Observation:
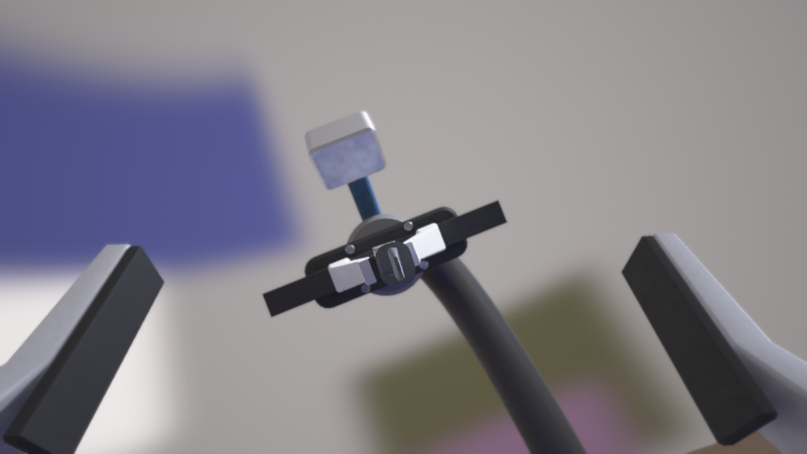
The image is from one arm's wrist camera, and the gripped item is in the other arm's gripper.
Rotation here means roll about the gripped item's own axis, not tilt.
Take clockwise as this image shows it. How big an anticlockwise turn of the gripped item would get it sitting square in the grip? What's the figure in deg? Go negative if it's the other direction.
+4
